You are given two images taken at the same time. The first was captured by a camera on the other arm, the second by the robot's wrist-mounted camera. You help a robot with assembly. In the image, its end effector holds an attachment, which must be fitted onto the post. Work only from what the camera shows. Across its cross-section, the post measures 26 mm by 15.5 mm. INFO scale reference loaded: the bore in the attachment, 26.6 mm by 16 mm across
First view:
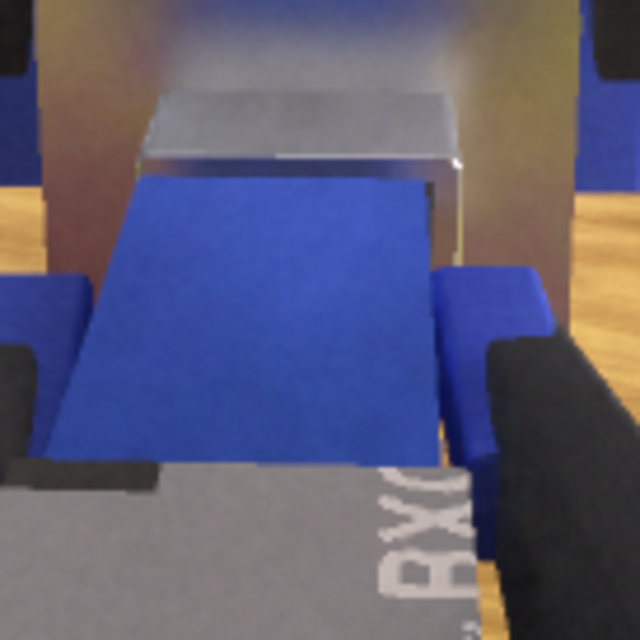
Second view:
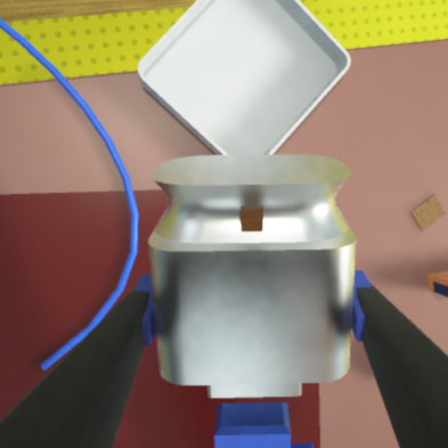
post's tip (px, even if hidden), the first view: (283, 247)
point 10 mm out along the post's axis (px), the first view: (288, 206)
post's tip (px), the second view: (252, 413)
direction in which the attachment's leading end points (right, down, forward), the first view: [-0.07, 0.29, -0.95]
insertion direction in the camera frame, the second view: [0.01, 0.95, 0.32]
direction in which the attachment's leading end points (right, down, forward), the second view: [0.01, 0.95, 0.32]
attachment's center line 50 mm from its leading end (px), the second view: (252, 247)
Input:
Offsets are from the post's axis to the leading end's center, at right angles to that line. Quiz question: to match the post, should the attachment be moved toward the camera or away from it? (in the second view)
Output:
Toward it
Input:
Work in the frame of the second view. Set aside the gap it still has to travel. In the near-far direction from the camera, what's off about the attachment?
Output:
It's too far from the camera.
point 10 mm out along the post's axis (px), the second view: (252, 390)
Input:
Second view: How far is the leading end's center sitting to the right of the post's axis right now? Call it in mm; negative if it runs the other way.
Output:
+0.9
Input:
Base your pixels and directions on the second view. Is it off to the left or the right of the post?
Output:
right
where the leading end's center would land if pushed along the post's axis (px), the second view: (254, 403)
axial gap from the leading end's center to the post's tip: 10.9 mm
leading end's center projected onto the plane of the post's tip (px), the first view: (293, 303)
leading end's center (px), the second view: (254, 377)
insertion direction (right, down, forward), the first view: [-0.07, 0.30, -0.95]
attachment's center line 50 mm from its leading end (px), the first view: (315, 93)
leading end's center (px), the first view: (298, 255)
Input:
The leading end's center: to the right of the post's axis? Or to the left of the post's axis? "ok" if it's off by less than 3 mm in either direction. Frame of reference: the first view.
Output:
ok
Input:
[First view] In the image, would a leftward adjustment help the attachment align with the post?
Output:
Yes
